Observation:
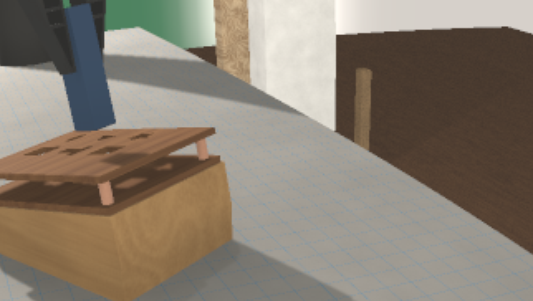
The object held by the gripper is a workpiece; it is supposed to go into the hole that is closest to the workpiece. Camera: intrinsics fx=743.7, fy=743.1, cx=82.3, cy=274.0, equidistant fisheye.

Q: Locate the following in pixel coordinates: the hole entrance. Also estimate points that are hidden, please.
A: (106, 150)
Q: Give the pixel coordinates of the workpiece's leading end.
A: (95, 127)
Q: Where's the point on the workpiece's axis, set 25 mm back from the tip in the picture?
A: (83, 74)
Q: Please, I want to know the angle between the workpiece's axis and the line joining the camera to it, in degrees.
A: 81
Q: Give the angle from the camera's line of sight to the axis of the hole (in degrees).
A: 79
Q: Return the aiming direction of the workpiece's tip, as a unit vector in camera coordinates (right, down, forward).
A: [0.22, 0.91, 0.35]
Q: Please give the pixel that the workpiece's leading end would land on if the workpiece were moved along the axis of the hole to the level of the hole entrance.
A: (101, 153)
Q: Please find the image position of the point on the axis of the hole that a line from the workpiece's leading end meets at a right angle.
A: (100, 124)
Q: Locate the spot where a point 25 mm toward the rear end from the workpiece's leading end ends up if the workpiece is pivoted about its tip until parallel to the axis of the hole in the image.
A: (83, 74)
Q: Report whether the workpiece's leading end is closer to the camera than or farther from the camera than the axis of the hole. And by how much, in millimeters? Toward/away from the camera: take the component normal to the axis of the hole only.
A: Can't tell exactly from this view: somewhere between 7.0 mm closer and 9.0 mm farther. A closer look or another angle would help.
